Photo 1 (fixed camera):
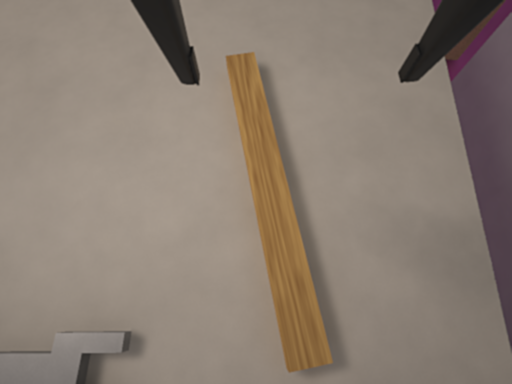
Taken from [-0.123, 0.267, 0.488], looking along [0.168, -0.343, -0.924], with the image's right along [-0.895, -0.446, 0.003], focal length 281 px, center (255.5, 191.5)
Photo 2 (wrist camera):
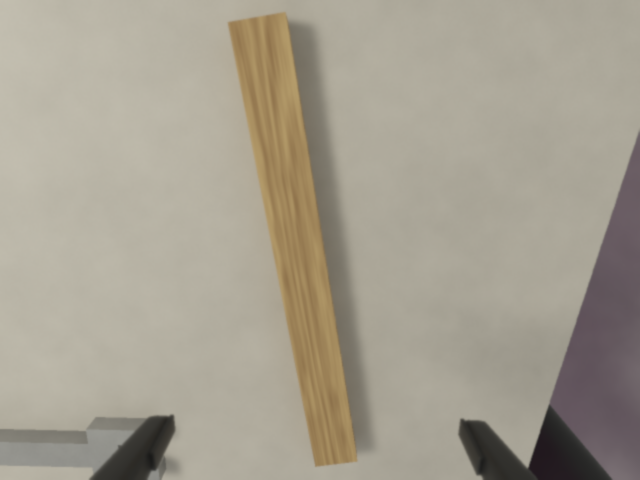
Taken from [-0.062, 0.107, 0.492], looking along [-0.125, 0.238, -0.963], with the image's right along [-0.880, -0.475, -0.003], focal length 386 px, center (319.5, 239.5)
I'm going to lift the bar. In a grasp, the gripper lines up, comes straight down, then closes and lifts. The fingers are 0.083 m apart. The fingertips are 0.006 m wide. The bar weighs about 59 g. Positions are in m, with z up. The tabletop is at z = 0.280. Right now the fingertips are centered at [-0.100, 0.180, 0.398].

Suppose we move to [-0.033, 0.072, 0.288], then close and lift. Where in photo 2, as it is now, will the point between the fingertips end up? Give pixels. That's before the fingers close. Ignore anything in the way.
[302, 37]

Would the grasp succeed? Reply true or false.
true

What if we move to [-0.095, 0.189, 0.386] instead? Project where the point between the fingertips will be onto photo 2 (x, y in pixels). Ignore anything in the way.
[290, 413]

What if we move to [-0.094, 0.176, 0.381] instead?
[307, 373]

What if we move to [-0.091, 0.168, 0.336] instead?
[312, 293]
